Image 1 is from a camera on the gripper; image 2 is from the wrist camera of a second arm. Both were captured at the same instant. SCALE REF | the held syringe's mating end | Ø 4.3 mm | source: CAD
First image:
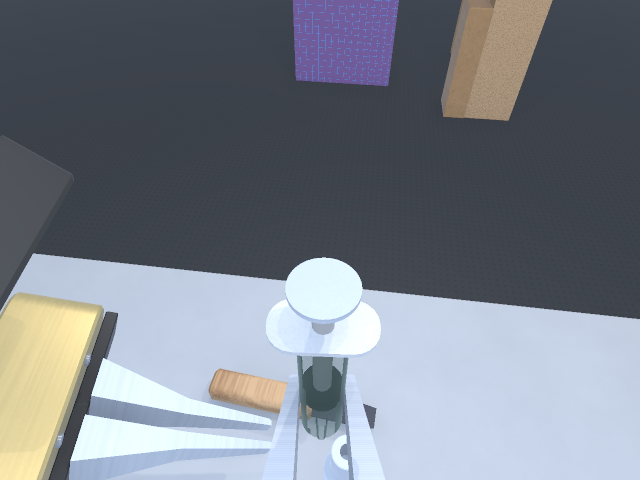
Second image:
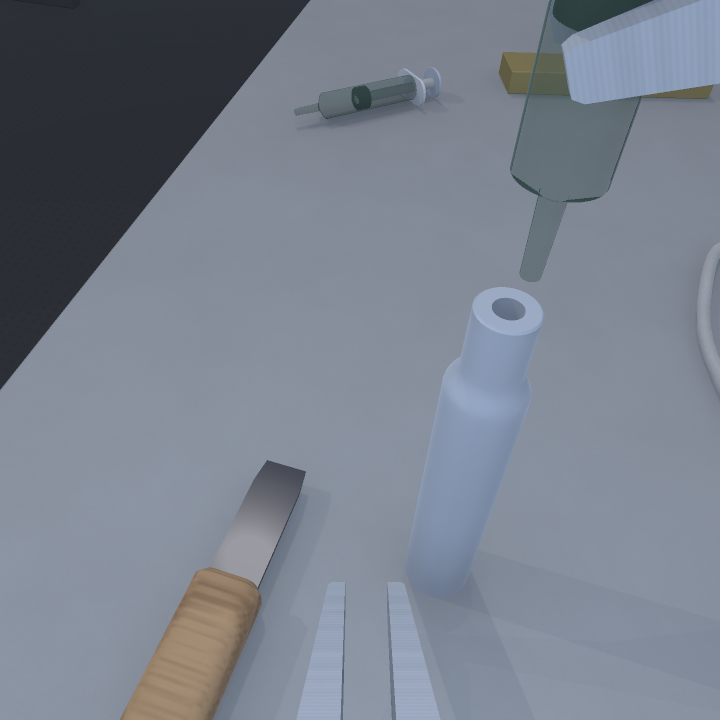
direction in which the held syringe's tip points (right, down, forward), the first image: [0.00, 0.69, 0.72]
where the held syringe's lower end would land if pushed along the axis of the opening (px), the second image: [508, 348]
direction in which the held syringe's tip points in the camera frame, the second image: [-0.05, 0.69, 0.72]
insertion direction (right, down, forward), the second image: [-0.05, 0.69, 0.72]
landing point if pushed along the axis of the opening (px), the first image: [321, 449]
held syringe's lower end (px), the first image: [321, 435]

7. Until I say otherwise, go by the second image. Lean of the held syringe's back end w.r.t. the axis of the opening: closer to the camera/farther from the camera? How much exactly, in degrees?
0°

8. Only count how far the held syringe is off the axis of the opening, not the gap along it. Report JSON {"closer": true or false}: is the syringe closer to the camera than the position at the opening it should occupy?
{"closer": true}
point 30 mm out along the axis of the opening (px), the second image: [549, 162]
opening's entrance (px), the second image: [508, 308]
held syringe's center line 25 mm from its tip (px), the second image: [574, 124]
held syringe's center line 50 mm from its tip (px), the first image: [322, 373]
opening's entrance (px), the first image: [347, 451]
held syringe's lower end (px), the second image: [530, 275]
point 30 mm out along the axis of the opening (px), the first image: [352, 423]

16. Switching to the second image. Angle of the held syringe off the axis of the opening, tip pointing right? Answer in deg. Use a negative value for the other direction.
0
